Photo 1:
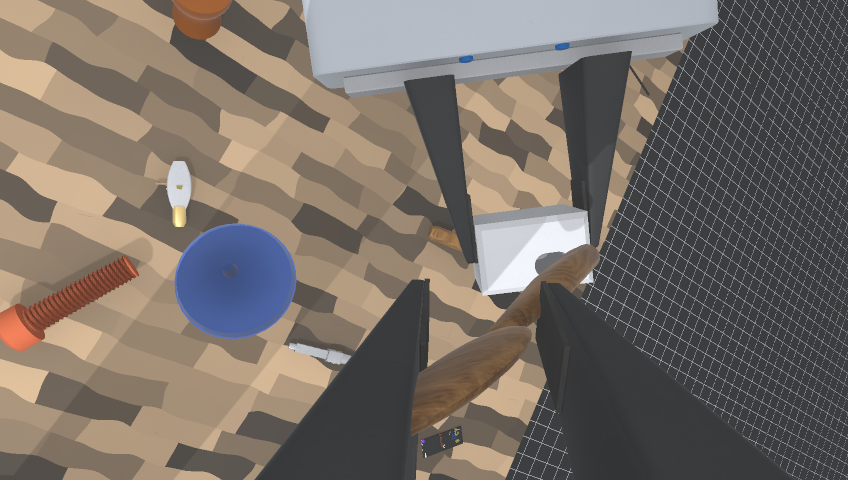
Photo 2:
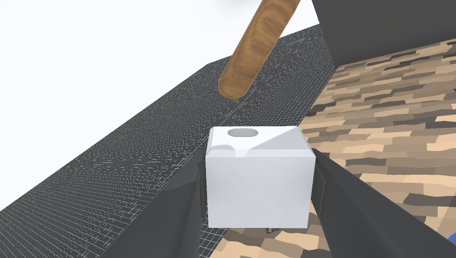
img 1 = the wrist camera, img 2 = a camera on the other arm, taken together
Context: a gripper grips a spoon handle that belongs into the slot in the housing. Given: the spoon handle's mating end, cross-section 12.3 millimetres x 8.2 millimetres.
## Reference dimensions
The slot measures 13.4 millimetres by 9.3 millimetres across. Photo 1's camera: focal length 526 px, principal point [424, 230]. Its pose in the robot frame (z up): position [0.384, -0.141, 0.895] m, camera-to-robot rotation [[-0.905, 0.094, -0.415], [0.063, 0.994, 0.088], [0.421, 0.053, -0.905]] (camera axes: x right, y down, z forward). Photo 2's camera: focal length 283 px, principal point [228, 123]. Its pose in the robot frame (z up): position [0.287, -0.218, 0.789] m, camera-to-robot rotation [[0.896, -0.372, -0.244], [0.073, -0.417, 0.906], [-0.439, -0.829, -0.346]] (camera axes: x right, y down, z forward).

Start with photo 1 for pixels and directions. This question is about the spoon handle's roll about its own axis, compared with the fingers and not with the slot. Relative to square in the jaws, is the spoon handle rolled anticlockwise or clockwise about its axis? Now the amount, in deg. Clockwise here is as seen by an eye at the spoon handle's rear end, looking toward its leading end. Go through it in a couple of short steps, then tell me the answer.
Across its leading end, its midline runs from [580, 249] to [587, 263]
Square in the fingers, that would run from [584, 249] to [583, 263]
So it's rolled about 33° anticlockwise
Answer: Anticlockwise, 33°
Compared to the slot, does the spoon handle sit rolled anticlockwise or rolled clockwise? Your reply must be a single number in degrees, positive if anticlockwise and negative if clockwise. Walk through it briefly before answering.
Across its leading end, its midline runs from [580, 249] to [587, 263]
Matched to the slot, that would run from [583, 249] to [584, 263]
So it's rolled about 24° anticlockwise
Answer: 24
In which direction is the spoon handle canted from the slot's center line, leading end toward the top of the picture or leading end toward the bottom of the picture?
Up
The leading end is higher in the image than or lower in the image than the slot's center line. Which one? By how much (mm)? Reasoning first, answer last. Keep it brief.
Leading end at [584, 256], slot at [553, 264]
Gap along the axis ≈ 18.1 mm
Pushed straight in, it lands at [569, 247]
Its miss has a component of 17.0 px toward the top of the picture
Scale that way ≈ 2.69 px/mm
Offset = 17.0 / 2.69 = 6.3 mm
Answer: Higher, 6.3 mm
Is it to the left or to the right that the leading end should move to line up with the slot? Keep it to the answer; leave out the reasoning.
Left
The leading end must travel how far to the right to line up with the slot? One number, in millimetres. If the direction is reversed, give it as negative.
-5.8
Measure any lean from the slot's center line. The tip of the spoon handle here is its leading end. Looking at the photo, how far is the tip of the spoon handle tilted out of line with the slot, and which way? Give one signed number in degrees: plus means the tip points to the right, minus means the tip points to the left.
29°
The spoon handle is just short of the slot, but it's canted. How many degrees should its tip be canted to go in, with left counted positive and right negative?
+29°
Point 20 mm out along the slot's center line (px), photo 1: [567, 276]
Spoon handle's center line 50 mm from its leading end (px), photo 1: [537, 299]
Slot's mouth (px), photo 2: [242, 132]
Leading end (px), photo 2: [227, 96]
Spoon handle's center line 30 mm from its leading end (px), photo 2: [267, 24]
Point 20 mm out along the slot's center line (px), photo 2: [243, 87]
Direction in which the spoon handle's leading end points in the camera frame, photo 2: [-0.48, 0.81, 0.34]
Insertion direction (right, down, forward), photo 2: [0.01, 0.92, 0.38]
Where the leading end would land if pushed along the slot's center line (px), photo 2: [227, 138]
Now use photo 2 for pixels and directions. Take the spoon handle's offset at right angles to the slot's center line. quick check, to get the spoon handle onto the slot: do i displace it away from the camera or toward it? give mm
away from the camera, 5.6 mm
